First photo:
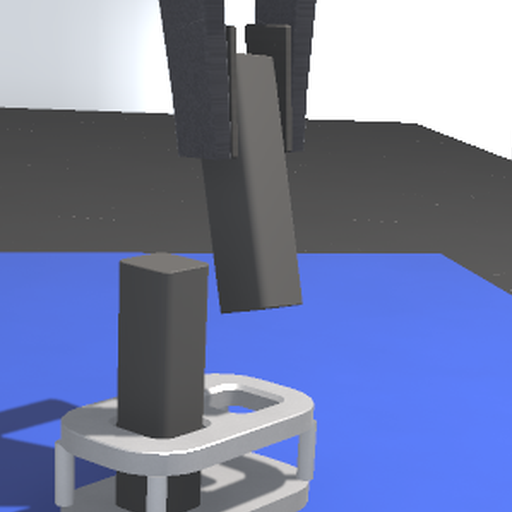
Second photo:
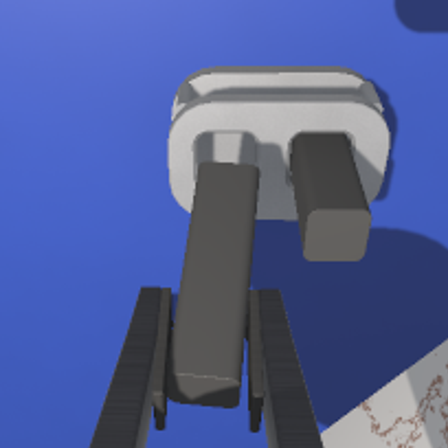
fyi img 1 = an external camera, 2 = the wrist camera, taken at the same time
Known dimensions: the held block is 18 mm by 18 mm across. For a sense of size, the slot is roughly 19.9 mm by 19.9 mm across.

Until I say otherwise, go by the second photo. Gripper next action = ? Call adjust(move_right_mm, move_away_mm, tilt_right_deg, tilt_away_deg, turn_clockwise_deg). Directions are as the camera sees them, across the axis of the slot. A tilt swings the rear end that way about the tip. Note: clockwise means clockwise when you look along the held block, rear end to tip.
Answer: adjust(-0.7, 7.9, 6, -17, -1)
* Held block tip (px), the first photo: (261, 309)
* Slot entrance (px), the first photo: (236, 398)
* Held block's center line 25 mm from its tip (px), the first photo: (250, 218)
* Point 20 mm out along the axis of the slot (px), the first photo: (239, 330)
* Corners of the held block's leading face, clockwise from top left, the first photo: (215, 314), (264, 308), (307, 304), (259, 310)
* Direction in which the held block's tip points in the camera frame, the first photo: [0.11, 0.99, 0.09]
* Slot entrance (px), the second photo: (226, 161)
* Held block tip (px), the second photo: (228, 183)
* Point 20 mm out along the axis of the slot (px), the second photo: (226, 193)
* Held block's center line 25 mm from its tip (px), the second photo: (220, 251)
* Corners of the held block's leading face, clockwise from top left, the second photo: (198, 159), (260, 164), (256, 205), (199, 201)
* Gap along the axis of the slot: 28 mm
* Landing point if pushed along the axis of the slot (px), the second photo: (228, 140)
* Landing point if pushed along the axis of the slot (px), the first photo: (257, 405)
